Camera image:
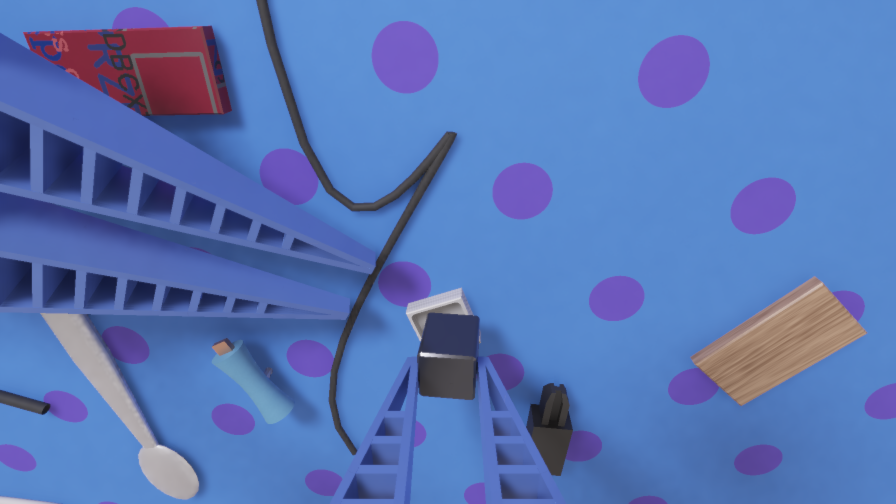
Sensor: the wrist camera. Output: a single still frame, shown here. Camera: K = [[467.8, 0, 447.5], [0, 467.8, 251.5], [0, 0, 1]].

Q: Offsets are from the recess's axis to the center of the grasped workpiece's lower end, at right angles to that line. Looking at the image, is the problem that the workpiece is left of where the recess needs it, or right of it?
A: It's right of it.

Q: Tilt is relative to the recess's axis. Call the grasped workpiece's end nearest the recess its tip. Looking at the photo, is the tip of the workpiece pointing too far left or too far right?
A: It's pointing too far right.

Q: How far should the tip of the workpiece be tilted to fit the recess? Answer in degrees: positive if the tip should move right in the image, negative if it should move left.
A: -3°

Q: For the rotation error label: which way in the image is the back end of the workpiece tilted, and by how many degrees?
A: Left, 3°

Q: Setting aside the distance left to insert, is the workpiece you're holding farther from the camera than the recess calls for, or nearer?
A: Nearer

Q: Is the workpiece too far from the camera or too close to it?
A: Too close to the camera, by 2 mm.

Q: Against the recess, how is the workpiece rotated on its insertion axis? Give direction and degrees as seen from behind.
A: Clockwise 21°
